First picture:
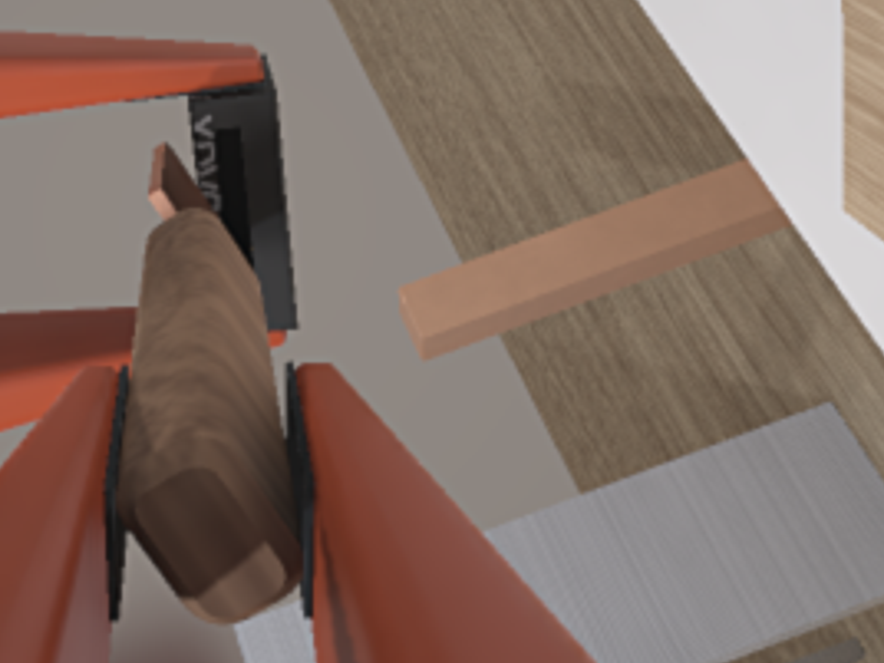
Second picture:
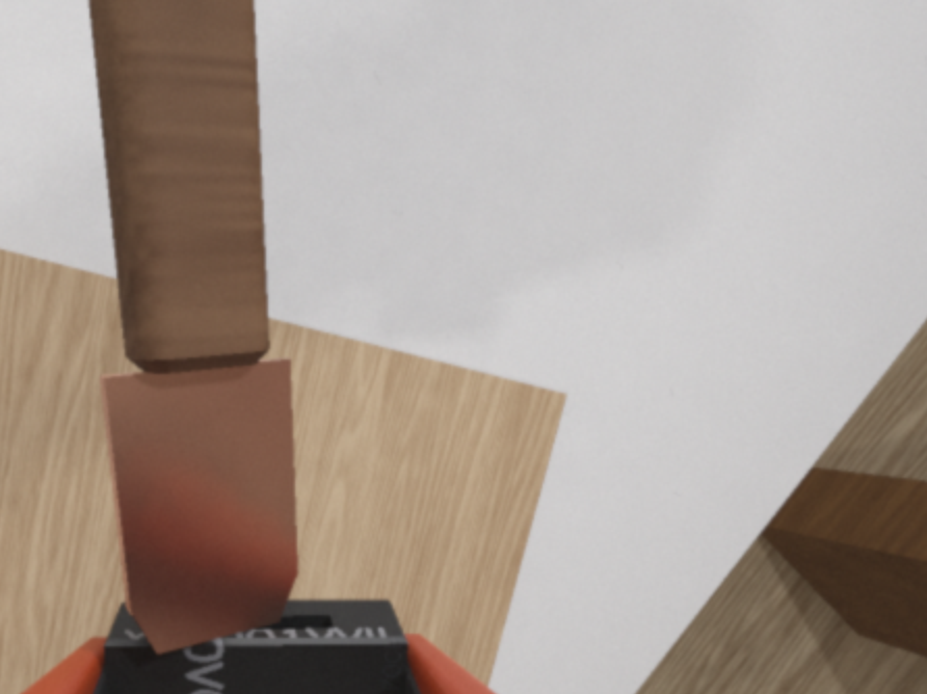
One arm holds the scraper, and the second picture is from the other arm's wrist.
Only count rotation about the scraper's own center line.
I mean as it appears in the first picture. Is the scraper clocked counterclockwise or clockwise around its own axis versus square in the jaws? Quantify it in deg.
31 degrees counterclockwise
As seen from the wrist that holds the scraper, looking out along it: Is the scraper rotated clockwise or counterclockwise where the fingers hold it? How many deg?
31 degrees counterclockwise
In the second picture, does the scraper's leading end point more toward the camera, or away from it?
Away
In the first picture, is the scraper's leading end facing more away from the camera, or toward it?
Away
